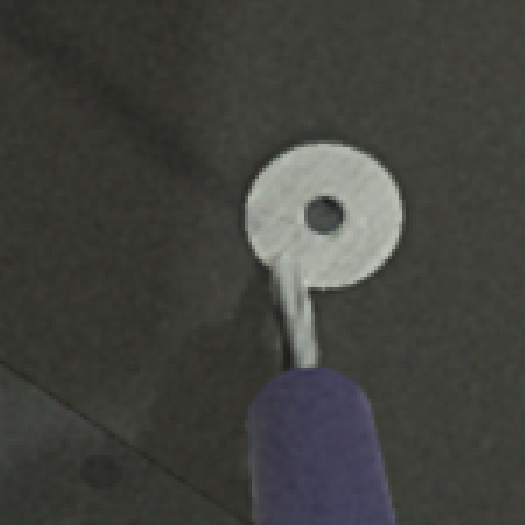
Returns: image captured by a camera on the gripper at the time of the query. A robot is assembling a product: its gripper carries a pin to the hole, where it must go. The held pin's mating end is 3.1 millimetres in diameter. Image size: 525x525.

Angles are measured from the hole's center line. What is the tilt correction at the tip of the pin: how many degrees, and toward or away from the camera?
7.0° toward the camera
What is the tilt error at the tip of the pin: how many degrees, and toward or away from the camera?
7.0° away from the camera
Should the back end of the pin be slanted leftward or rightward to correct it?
It should be slanted leftward.
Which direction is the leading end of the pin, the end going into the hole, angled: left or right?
left
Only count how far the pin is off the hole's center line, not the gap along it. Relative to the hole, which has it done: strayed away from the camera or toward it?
away
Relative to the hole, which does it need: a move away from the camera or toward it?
toward
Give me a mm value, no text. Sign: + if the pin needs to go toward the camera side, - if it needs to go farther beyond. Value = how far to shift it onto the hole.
3
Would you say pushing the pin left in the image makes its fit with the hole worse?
Yes
